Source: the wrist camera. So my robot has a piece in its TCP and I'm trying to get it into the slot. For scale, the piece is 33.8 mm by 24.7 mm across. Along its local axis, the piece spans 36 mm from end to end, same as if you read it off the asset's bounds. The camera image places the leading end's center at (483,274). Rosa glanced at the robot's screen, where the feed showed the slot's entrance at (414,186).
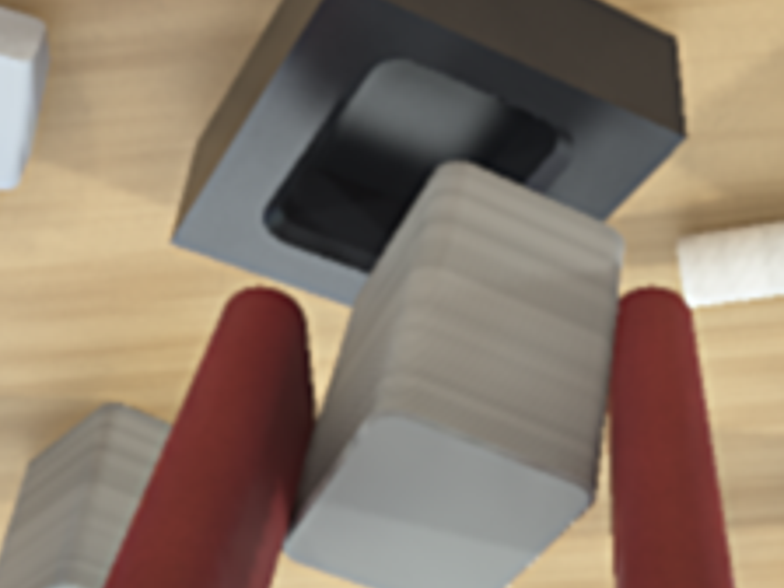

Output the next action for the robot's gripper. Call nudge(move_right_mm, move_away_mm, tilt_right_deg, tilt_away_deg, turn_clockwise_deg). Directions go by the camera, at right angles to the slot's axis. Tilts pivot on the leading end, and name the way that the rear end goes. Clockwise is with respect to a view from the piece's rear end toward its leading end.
nudge(-9.6, -2.5, 7, 3, 5)
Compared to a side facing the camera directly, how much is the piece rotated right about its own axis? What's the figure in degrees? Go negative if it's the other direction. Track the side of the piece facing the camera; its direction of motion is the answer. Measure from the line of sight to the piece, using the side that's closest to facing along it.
16
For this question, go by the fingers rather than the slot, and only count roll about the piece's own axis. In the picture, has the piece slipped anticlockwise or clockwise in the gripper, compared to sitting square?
clockwise
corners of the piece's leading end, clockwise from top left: (450,155), (629,234), (512,375), (352,310)
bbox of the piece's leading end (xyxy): [352, 155, 629, 375]
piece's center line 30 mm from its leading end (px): (439,478)
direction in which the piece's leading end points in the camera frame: [0.11, -0.68, 0.73]
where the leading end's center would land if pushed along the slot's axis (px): (487,205)
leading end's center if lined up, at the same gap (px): (407,256)
